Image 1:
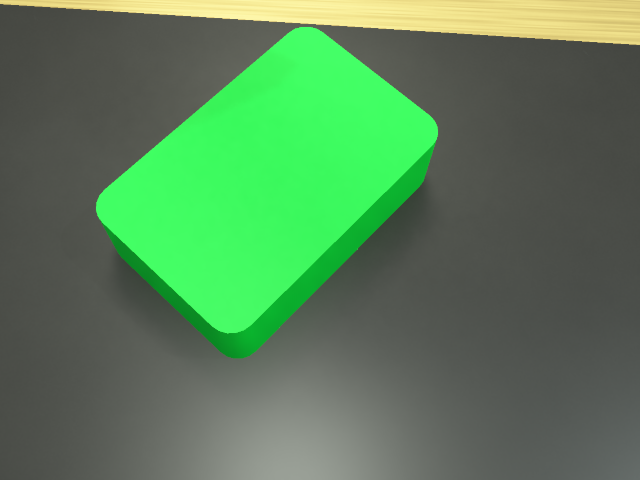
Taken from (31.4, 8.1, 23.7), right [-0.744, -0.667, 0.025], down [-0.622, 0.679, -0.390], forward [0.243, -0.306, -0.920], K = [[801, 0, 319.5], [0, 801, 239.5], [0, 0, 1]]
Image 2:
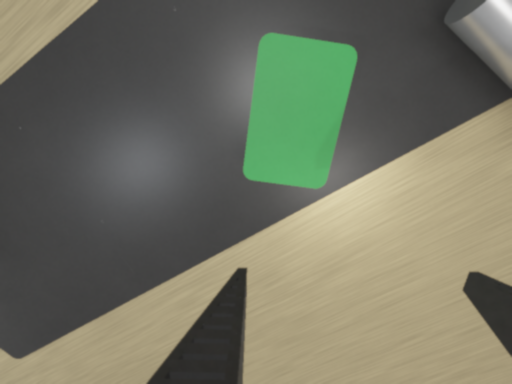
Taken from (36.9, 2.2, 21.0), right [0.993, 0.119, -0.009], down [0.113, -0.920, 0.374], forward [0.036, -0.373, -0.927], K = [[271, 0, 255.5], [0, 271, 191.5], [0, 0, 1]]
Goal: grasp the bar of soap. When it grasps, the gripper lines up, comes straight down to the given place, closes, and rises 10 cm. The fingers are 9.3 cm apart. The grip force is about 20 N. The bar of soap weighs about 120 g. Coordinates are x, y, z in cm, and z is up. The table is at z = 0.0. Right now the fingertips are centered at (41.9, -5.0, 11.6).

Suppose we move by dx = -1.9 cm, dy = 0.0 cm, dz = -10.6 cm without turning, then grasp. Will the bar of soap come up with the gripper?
No.

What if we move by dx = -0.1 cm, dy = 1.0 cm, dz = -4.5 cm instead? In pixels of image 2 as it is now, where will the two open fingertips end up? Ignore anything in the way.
(250, 210) and (414, 212)

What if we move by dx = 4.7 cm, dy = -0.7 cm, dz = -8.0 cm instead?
(315, 216) and (445, 218)

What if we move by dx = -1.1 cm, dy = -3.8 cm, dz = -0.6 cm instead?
(218, 329) and (405, 332)

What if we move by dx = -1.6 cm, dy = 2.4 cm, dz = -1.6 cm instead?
(219, 205) and (427, 208)

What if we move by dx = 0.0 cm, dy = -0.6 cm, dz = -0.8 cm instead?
(246, 275) and (447, 279)

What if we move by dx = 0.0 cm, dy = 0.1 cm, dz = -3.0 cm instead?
(249, 238) and (425, 240)

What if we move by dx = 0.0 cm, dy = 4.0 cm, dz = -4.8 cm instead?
(258, 157) and (432, 159)

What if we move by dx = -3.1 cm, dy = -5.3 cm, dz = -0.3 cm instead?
(176, 351) and (360, 354)
